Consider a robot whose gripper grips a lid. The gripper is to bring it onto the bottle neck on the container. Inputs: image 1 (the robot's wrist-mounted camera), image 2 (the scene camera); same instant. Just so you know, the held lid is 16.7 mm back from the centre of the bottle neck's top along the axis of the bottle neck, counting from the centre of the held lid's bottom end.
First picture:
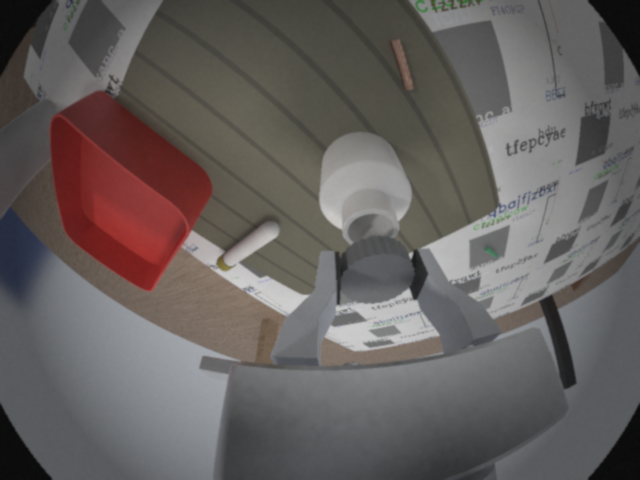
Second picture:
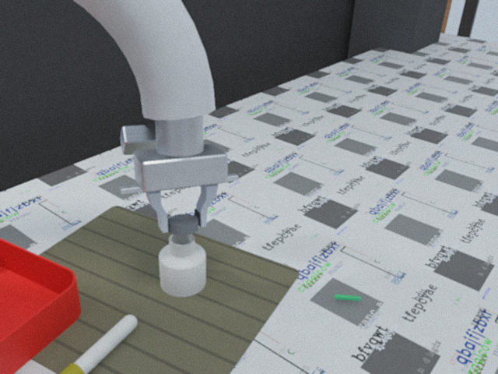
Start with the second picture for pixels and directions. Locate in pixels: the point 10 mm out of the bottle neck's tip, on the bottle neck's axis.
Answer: (181, 231)
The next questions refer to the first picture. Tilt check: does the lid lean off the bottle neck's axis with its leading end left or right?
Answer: Left
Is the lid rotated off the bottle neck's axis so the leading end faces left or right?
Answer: Left
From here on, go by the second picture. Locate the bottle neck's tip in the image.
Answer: (181, 238)
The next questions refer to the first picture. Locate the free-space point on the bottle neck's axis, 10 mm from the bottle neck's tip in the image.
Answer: (373, 246)
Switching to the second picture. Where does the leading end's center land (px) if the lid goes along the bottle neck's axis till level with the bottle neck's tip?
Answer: (183, 240)
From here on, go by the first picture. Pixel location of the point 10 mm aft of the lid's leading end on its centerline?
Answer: (377, 279)
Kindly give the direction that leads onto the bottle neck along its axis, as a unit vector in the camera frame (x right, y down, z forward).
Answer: [0.05, -0.75, 0.66]
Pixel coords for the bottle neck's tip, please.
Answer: (371, 231)
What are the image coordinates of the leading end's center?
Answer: (373, 263)
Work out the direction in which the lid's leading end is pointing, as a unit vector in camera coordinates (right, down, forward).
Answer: [0.01, -0.63, 0.77]
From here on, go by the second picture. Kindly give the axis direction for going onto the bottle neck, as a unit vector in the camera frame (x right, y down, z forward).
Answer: [-0.04, 0.87, 0.49]
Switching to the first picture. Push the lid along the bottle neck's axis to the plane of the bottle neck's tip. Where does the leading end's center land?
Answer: (370, 238)
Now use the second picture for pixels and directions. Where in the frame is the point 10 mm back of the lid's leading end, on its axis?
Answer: (182, 221)
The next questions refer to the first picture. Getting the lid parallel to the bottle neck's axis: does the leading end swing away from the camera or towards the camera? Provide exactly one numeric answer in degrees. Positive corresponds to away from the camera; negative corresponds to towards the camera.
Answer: -9
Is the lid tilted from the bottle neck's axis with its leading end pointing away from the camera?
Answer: Yes
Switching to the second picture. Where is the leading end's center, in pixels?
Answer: (183, 228)
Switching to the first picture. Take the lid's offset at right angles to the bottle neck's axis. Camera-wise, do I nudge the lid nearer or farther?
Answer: nearer
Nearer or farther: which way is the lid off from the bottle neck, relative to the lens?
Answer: Farther
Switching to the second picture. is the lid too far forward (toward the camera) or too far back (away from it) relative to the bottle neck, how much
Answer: too far forward, 5 mm
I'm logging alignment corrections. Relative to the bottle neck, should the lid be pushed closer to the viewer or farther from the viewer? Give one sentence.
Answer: It should be pushed farther from the viewer.
